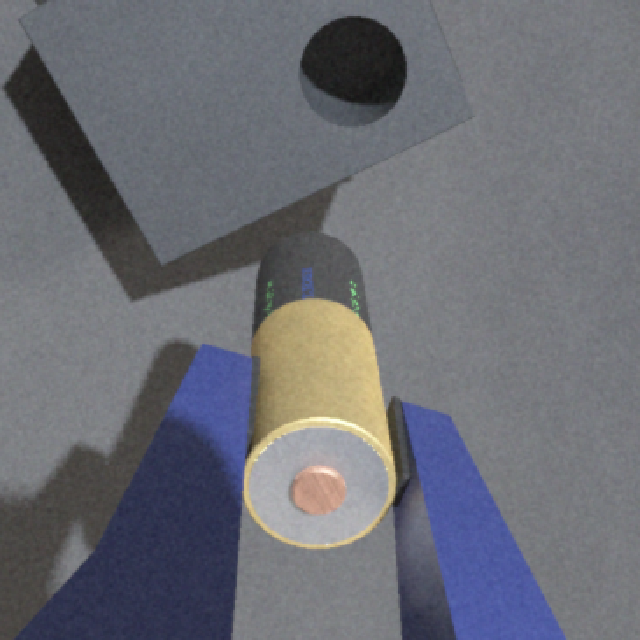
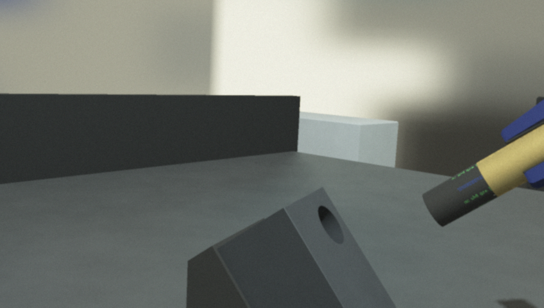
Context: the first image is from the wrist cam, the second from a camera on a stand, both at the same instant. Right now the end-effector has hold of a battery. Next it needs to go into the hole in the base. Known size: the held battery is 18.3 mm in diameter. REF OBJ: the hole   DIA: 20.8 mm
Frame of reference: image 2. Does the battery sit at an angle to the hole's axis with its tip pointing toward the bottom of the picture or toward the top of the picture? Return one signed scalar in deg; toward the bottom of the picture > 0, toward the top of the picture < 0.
1
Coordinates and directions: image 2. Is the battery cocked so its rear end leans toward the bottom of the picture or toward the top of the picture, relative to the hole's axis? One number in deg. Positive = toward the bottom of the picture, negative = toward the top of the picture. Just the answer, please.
-1
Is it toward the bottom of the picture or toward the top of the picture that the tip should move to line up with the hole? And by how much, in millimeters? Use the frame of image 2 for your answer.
Up, 17.7 mm
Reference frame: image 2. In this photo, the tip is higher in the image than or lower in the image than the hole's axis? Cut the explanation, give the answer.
Lower
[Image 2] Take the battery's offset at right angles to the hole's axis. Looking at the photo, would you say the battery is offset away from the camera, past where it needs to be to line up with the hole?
Yes
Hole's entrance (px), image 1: (353,72)
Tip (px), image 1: (309,282)
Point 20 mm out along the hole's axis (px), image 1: (357,94)
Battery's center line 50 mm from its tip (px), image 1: (315,425)
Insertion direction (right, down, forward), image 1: [0.01, -0.48, 0.88]
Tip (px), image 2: (432,210)
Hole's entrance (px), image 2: (331,224)
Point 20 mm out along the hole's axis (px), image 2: (365,204)
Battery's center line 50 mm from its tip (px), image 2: (528,156)
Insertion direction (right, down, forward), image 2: [-0.77, 0.51, 0.38]
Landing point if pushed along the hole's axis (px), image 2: (362,248)
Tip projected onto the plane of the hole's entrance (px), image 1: (308,209)
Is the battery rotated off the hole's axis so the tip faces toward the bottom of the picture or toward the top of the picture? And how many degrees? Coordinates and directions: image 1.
0°
